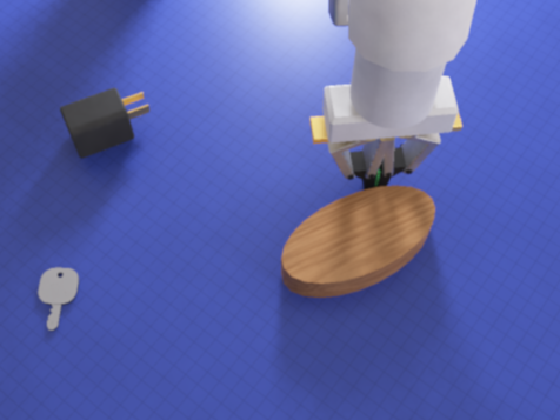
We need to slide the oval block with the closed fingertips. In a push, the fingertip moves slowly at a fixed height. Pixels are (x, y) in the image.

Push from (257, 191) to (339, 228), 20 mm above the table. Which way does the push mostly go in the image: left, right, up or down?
right

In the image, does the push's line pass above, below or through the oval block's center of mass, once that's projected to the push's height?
Through it

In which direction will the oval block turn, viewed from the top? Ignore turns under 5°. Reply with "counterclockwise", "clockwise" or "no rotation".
no rotation
